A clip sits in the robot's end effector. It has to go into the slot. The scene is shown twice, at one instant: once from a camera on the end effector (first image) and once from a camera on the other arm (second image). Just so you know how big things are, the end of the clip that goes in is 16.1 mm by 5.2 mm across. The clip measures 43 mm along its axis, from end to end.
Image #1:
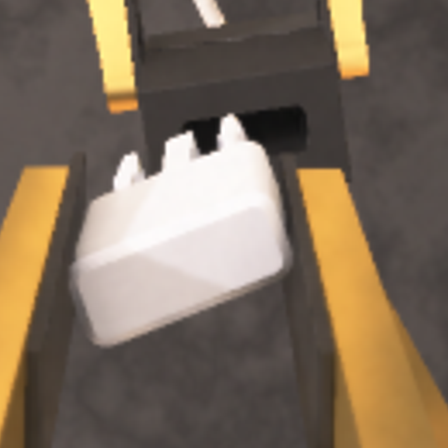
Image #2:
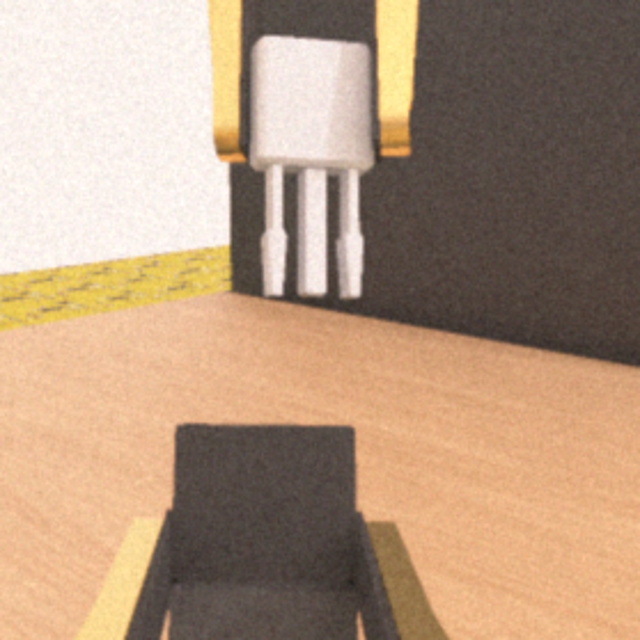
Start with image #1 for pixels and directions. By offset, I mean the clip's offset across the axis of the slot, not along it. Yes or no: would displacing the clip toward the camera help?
No

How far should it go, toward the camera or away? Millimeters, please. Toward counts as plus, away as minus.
-4.2 mm

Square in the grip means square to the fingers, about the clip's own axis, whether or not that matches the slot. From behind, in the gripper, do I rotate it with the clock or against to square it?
with

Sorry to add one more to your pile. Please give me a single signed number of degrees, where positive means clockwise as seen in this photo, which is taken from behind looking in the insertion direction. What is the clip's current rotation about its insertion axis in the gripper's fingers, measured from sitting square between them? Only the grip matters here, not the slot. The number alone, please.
-22

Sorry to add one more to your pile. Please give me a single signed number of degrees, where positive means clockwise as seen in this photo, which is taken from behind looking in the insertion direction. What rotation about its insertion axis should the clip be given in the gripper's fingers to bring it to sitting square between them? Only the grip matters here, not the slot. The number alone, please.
22

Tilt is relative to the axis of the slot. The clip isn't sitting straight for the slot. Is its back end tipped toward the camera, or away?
Toward

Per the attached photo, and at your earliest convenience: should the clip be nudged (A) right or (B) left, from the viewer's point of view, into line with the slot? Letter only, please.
A

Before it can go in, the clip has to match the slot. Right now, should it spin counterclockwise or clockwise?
clockwise

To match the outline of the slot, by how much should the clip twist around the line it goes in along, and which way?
Clockwise, 13°.

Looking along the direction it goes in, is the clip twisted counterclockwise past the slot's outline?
Yes.
